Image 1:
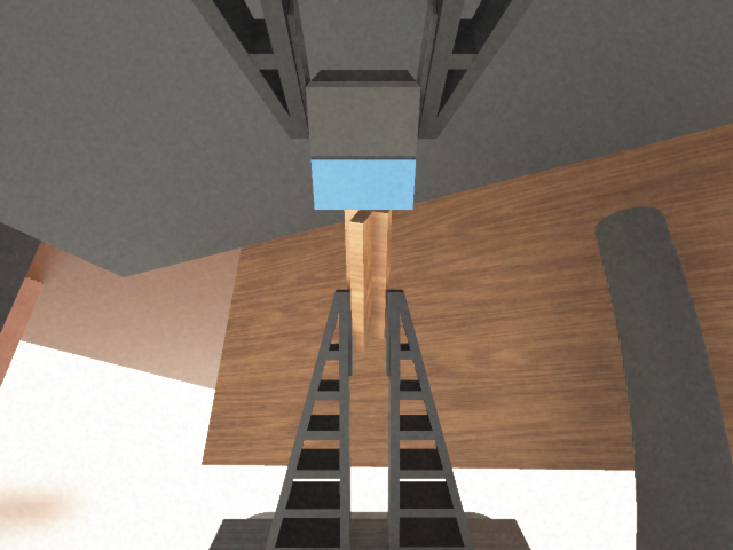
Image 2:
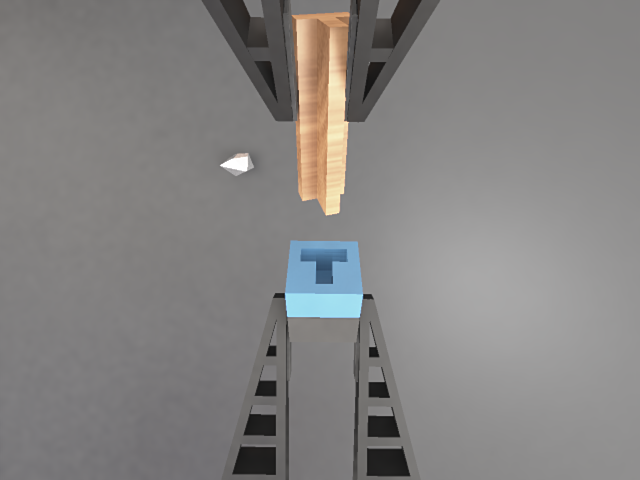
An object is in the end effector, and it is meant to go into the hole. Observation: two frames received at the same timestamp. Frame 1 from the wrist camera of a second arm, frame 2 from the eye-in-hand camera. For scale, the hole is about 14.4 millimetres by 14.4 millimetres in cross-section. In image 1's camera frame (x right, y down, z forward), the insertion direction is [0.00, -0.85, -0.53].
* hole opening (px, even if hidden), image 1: (363, 192)
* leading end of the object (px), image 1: (363, 213)
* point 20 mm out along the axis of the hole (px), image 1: (364, 263)
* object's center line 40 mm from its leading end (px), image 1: (364, 321)
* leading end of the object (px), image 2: (325, 200)
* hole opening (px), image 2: (324, 265)
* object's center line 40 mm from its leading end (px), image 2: (328, 60)
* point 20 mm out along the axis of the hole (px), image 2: (325, 212)
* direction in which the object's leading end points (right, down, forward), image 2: [-0.01, 0.73, 0.68]
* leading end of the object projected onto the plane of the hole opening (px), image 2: (324, 231)
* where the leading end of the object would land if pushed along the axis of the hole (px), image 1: (363, 171)
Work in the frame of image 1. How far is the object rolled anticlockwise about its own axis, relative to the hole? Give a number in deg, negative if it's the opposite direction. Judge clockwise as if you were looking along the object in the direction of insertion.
17.8
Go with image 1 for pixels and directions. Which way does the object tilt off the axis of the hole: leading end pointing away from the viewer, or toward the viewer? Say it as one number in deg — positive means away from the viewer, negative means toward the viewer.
0.2
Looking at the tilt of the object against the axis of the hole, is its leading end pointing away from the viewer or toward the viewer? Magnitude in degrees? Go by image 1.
away, 0.2°
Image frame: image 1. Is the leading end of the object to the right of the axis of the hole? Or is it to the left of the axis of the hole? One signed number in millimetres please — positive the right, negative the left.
0
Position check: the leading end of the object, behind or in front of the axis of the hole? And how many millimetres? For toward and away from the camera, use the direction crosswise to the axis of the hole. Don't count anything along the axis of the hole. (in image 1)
behind, 16 mm
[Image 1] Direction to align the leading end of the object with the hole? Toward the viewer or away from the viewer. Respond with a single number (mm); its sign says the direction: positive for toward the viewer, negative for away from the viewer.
16
